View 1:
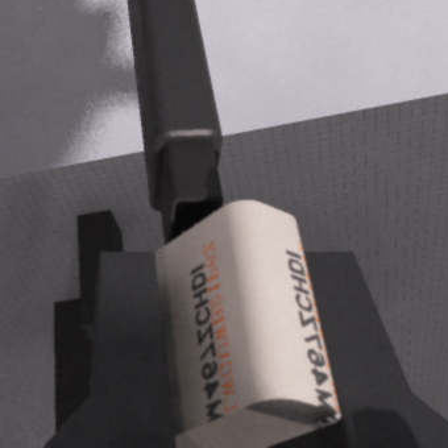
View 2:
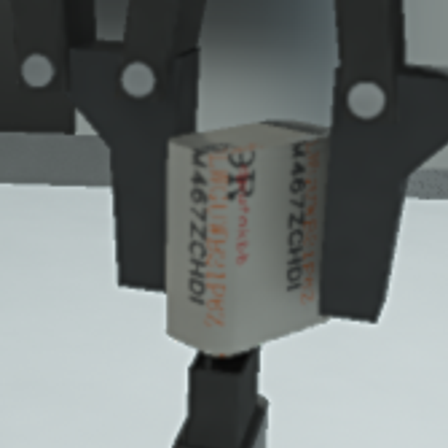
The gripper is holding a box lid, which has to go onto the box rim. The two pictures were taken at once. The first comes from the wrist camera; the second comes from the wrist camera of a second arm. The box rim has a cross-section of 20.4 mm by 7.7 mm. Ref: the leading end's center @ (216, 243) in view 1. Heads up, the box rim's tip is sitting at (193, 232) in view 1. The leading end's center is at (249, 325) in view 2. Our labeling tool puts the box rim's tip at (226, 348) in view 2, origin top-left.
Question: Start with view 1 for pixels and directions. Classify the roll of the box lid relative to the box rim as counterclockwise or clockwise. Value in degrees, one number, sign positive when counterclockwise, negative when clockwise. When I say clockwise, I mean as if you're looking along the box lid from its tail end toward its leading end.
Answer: -35
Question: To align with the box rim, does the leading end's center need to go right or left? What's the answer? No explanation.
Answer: left
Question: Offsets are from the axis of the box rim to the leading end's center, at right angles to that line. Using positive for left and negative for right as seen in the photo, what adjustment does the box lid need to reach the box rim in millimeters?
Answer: +3 mm
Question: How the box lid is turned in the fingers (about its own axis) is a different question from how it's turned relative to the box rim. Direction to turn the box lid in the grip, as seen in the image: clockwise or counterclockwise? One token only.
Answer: counterclockwise
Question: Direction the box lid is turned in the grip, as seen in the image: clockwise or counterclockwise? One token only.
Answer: clockwise
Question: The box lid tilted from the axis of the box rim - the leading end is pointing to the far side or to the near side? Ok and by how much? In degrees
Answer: 0°
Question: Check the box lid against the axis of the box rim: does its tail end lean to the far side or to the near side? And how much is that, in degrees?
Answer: 0°
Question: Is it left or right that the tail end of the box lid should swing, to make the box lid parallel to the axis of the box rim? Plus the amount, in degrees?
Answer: 2° right
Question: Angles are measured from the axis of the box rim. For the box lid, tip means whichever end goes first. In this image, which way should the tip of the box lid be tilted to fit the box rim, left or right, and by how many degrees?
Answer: Left, 2 degrees
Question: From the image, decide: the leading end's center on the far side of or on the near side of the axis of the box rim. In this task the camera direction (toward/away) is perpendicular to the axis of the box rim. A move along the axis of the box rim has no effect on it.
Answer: near side
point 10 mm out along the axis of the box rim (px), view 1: (202, 289)
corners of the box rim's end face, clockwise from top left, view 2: (213, 321), (263, 328), (241, 378), (186, 370)
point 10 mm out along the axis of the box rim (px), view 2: (230, 282)
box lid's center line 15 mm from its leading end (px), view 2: (252, 226)
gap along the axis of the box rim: 3 mm
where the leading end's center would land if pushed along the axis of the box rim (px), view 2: (248, 346)
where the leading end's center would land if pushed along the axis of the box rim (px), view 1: (213, 225)
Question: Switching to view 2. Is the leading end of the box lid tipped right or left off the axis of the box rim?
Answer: right
